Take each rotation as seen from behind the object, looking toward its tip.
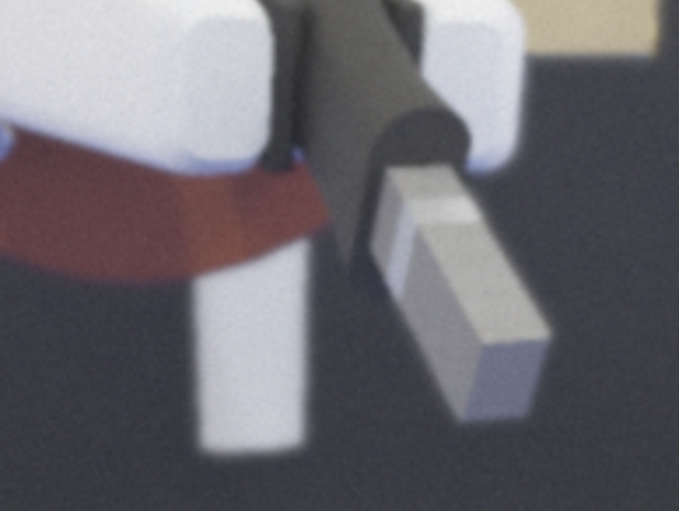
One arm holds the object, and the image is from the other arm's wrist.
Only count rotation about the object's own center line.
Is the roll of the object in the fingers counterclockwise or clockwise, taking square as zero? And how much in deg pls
0 deg
